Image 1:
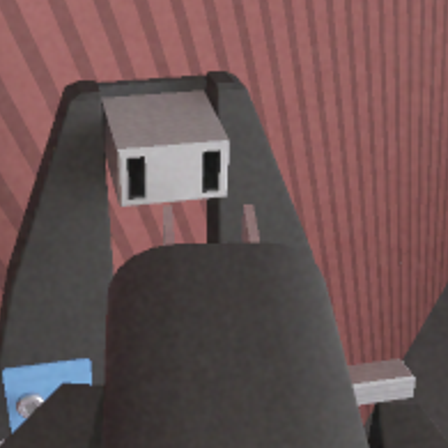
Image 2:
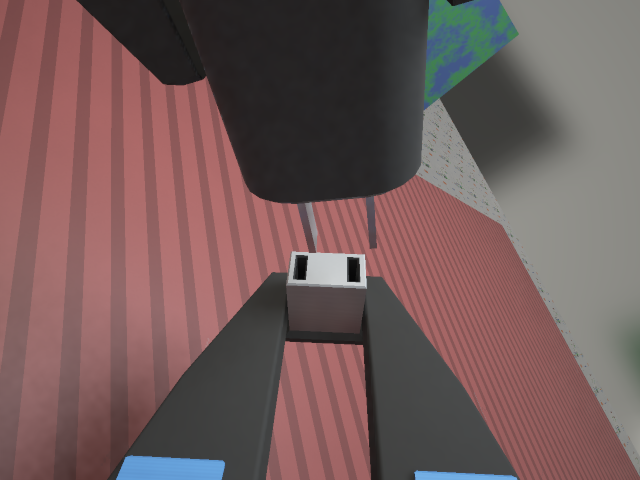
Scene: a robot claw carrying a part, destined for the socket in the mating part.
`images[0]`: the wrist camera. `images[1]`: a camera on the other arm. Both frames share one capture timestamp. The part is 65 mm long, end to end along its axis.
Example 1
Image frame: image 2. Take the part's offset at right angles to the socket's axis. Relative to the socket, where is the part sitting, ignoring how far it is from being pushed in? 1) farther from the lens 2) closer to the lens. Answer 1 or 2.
2
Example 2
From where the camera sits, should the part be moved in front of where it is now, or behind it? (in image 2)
behind
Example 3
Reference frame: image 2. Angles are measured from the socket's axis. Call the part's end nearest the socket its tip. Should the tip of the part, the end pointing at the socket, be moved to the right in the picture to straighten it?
No
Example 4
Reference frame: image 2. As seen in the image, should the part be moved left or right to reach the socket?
Left
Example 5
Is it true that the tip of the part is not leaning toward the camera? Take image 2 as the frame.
Yes
